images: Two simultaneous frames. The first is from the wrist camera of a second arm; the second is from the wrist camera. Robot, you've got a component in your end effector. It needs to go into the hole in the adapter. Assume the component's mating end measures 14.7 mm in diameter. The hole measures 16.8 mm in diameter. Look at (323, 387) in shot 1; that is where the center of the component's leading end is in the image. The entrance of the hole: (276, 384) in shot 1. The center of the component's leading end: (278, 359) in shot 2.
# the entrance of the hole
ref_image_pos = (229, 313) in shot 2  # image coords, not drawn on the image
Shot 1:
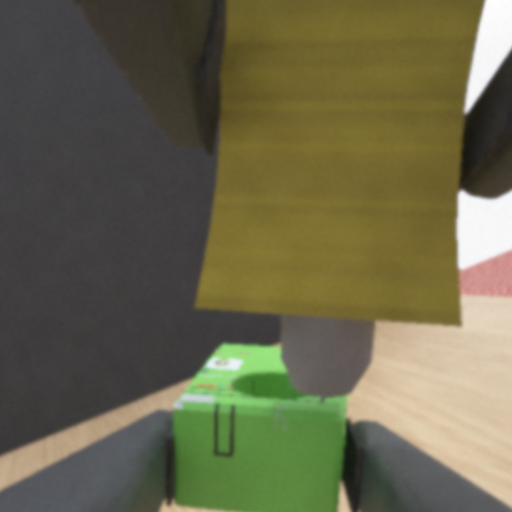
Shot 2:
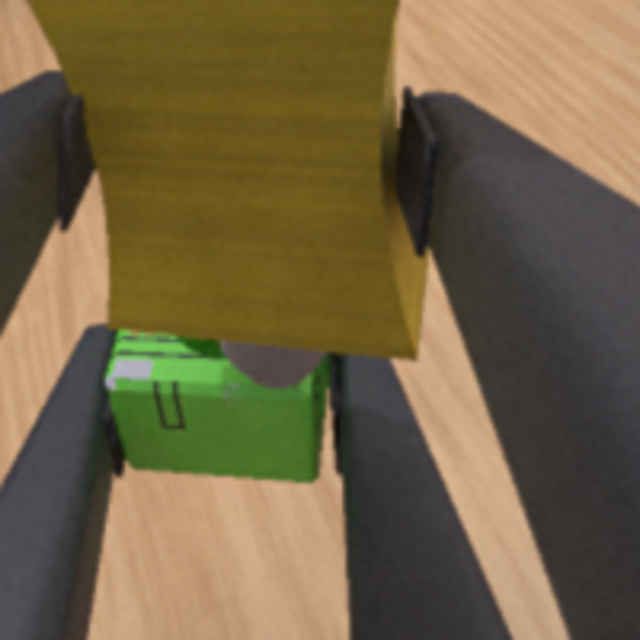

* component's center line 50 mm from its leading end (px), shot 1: (348, 47)
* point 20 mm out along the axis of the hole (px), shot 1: (281, 274)
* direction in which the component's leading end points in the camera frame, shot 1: [-0.01, 0.93, 0.38]
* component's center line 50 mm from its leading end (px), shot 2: (237, 70)
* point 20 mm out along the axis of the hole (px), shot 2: (211, 213)
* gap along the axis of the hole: 3.5 mm
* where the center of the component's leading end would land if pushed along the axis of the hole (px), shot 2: (281, 376)
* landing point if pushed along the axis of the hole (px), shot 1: (322, 407)

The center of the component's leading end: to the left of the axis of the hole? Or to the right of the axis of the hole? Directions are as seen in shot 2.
right

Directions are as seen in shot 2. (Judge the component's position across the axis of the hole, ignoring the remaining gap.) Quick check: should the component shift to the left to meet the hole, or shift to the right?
It should shift to the left.

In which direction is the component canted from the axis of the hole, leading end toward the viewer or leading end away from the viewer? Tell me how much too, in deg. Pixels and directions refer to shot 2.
away, 2°

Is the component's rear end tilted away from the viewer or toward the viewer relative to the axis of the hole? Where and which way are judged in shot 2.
toward

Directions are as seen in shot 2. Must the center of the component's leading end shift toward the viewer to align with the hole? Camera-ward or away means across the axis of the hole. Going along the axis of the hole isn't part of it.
no

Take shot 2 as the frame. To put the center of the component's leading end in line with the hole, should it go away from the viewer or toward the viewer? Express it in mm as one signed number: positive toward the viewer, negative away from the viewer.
-13.0
